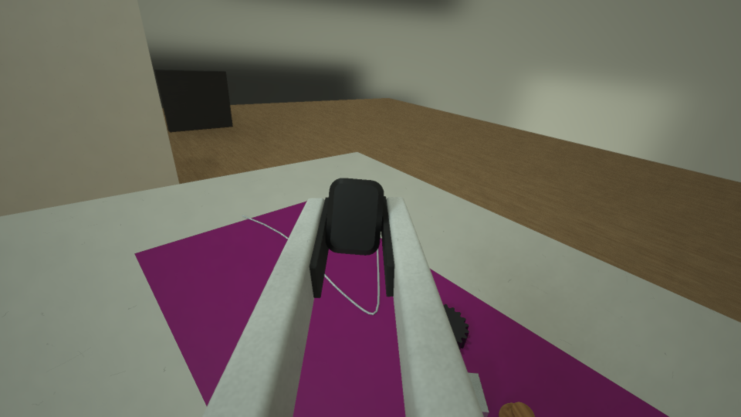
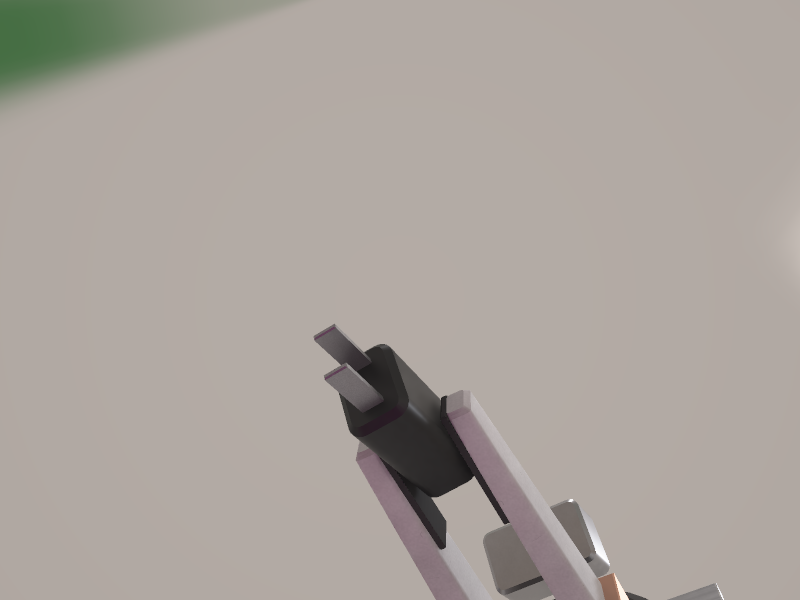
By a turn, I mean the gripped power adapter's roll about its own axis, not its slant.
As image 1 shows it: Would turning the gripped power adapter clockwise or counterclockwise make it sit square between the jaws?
counterclockwise

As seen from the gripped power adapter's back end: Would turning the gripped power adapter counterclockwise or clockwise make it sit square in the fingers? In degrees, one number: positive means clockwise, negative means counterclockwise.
-6
